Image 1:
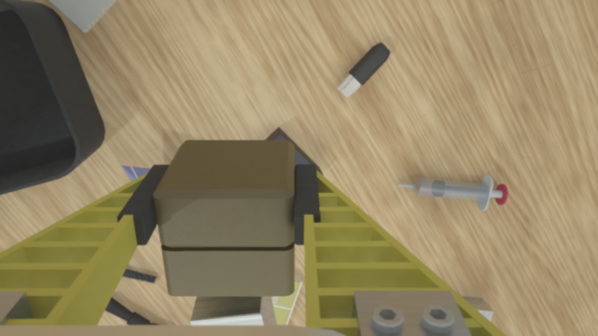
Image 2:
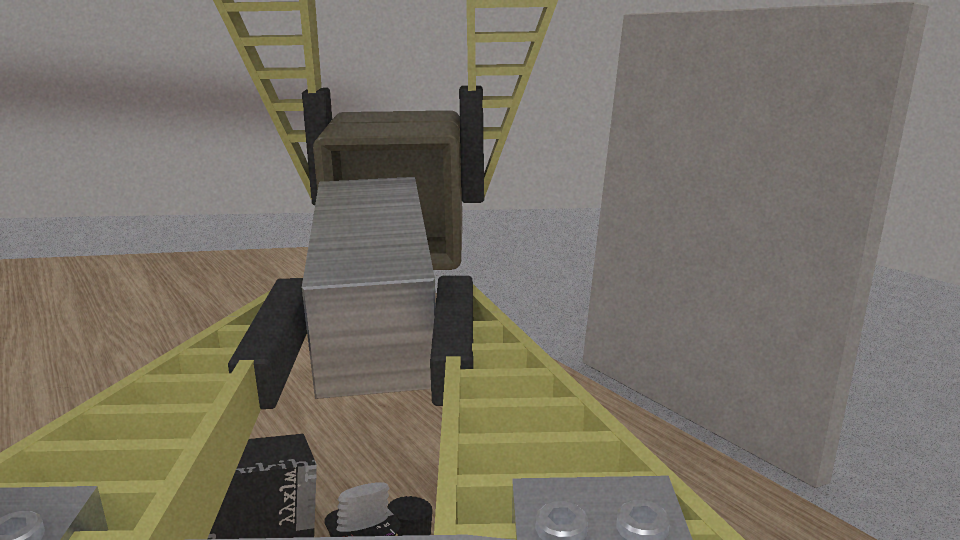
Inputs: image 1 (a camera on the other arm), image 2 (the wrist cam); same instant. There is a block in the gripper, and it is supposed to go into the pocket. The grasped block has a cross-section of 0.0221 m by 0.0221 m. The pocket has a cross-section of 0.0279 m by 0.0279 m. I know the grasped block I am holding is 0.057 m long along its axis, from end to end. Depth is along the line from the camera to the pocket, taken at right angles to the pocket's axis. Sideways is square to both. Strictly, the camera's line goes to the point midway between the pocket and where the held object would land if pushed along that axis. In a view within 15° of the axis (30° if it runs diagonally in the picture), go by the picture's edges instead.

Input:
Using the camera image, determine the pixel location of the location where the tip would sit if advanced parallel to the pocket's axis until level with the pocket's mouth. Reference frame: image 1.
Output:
x=227, y=258
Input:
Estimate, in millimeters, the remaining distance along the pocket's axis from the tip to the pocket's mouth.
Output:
13.2 mm
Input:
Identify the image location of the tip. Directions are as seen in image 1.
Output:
x=229, y=291
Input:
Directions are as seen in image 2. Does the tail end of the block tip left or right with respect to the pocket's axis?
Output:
Right
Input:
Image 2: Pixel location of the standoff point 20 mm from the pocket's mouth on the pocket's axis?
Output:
x=381, y=232
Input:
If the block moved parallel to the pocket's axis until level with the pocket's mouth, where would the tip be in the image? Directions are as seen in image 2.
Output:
x=376, y=206
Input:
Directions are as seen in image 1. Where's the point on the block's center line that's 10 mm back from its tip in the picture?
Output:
x=235, y=314
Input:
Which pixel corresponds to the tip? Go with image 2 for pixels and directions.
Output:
x=370, y=223
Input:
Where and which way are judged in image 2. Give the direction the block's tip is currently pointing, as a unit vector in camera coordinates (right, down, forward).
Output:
[-0.14, -0.41, 0.90]
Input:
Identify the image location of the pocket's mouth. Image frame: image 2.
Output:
x=389, y=206
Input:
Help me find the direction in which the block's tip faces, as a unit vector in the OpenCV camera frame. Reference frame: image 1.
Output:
[-0.12, -0.88, -0.47]
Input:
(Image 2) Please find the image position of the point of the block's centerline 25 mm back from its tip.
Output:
x=371, y=265
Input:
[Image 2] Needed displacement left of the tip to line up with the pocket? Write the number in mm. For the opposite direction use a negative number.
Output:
-3.0
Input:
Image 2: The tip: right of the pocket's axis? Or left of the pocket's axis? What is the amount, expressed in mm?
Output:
3.0 mm left
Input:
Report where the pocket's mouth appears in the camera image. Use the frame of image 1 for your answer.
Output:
x=237, y=258
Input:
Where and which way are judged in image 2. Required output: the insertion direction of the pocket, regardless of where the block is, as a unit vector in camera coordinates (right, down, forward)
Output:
[-0.01, -0.38, 0.92]
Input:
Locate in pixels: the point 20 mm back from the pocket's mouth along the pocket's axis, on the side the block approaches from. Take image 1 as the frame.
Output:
x=240, y=307
